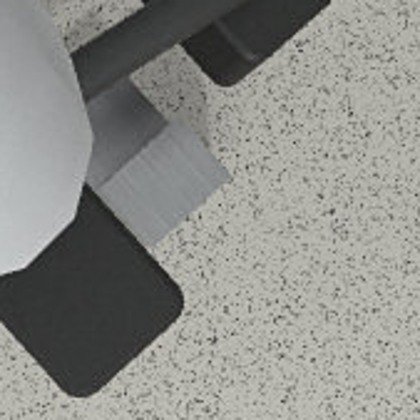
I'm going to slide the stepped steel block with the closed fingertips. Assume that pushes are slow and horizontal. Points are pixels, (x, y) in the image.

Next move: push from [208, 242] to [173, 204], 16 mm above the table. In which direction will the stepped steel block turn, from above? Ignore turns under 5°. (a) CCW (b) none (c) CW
b
